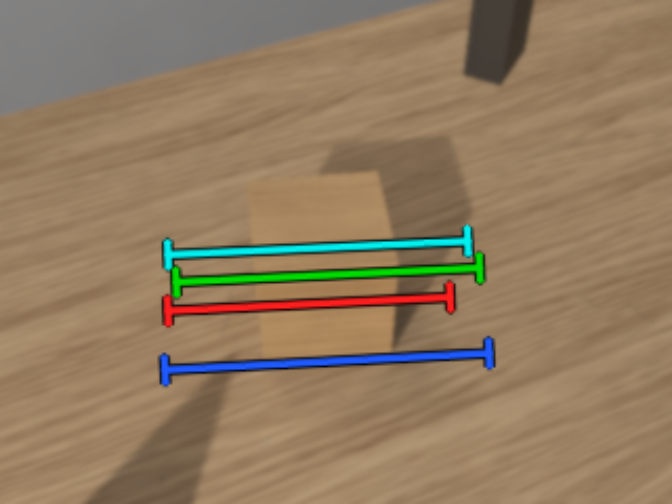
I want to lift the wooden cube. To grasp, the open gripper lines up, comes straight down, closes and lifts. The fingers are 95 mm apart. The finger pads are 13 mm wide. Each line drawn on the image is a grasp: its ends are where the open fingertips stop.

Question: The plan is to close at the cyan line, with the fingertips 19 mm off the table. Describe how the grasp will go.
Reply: It's held firmly, and lifts cleanly.
